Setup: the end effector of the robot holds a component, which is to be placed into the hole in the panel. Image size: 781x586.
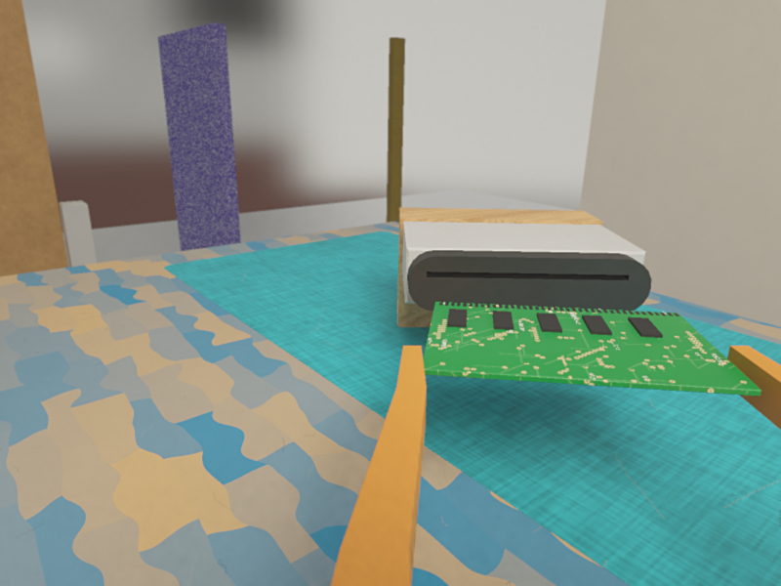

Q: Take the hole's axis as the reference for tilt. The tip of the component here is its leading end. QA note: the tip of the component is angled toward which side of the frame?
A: Right
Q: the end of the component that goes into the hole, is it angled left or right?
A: right
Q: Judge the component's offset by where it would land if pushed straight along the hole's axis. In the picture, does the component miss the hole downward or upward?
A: It misses downward in the picture.
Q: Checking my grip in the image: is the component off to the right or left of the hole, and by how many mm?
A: Right, 1 mm
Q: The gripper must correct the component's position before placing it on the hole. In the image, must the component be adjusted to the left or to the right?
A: To the left
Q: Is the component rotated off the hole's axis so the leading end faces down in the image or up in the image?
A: Down
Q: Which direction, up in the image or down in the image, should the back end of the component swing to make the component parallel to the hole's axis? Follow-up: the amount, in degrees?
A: Down, 2°
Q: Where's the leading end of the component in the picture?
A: (553, 309)
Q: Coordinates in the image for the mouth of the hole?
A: (527, 276)
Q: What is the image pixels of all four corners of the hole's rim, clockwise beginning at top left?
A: (429, 271), (626, 275), (625, 280), (429, 277)
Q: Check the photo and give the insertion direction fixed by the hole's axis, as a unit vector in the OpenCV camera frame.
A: [0.00, -0.32, 0.95]
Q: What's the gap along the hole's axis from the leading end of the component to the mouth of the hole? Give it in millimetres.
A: 34 mm
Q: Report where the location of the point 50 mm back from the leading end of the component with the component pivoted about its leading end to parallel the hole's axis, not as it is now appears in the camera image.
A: (607, 378)
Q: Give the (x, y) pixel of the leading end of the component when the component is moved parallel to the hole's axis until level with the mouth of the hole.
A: (529, 279)
